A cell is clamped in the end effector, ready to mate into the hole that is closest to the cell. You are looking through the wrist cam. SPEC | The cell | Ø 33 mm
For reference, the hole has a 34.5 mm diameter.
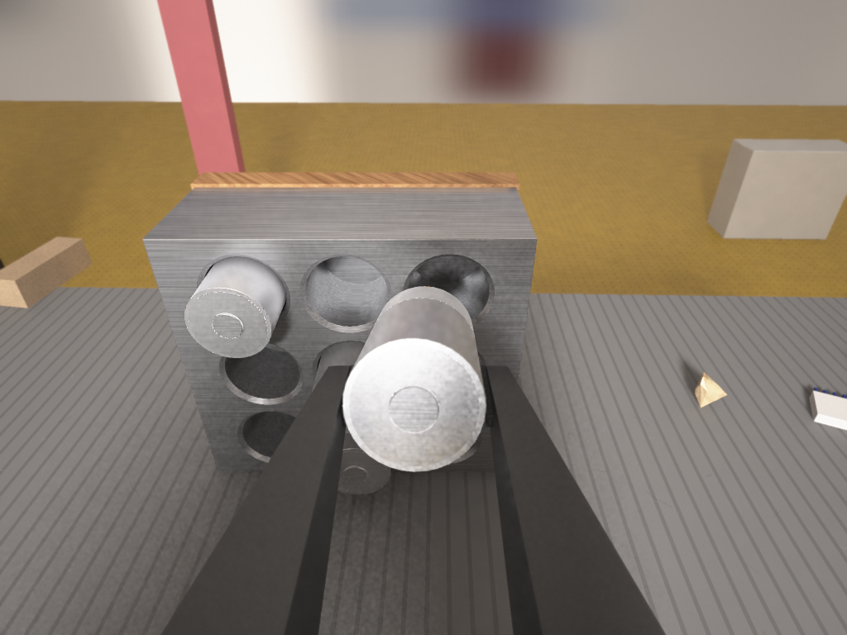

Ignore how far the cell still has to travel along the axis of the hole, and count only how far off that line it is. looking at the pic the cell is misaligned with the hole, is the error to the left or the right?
to the left

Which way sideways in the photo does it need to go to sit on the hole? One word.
right

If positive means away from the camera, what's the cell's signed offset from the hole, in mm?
-11.5 mm

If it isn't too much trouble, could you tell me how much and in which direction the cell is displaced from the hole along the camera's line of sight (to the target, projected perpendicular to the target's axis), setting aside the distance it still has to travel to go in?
11.5 mm toward the camera

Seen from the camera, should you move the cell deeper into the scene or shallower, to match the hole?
Deeper

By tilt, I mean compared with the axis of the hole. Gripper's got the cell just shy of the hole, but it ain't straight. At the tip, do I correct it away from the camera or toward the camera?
Toward

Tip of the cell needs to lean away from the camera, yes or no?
No

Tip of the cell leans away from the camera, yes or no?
Yes
